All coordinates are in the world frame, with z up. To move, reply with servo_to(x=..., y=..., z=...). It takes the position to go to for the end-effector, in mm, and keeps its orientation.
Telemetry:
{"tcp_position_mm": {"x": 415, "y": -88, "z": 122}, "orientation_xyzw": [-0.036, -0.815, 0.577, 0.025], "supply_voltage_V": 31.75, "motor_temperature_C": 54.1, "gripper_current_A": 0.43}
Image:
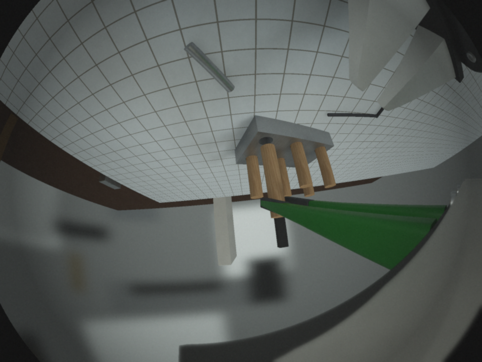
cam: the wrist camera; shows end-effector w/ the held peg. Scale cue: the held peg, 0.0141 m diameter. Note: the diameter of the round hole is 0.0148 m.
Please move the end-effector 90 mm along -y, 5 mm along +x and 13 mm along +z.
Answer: servo_to(x=420, y=-178, z=135)
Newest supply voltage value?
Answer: 31.75 V
